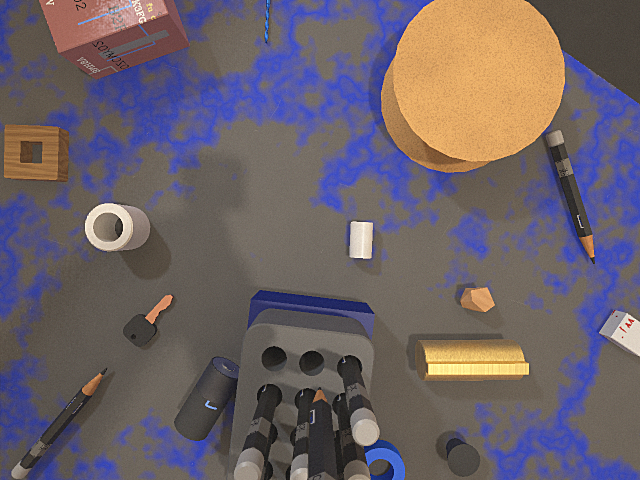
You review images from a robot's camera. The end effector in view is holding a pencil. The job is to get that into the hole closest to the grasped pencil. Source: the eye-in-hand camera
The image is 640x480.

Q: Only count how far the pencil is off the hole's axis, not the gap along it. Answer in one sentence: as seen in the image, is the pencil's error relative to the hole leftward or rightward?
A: Its error is rightward.
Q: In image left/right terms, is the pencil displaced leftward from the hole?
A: No
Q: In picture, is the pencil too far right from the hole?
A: Yes
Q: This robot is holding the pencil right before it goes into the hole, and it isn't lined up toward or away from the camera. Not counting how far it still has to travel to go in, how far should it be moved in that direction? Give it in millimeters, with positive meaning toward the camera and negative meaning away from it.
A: +4.5 mm
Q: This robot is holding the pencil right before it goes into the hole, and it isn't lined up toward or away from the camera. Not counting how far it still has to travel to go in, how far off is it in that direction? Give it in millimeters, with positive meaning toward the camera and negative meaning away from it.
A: -4.5 mm
